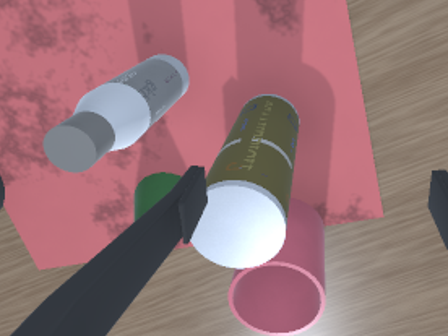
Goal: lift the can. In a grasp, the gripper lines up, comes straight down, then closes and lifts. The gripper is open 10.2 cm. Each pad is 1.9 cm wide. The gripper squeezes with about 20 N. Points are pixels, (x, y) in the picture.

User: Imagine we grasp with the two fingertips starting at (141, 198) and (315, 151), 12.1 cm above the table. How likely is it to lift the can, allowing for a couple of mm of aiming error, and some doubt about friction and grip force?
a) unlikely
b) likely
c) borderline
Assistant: c
